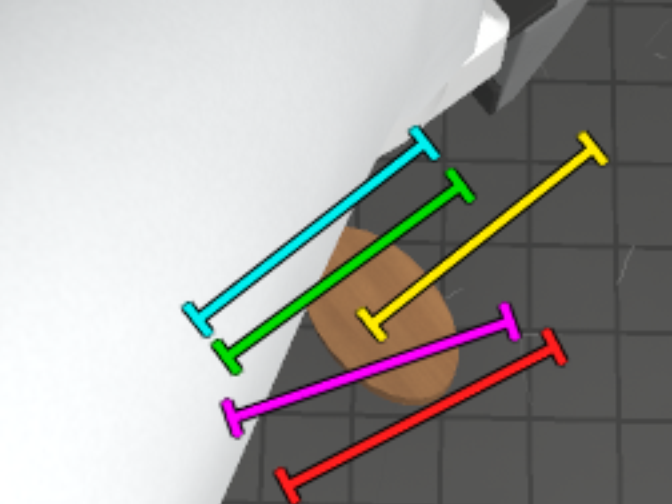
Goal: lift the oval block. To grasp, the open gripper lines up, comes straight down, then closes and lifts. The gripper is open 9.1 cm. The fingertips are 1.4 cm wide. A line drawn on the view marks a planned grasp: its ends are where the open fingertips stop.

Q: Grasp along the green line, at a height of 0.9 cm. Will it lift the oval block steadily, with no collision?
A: Yes.
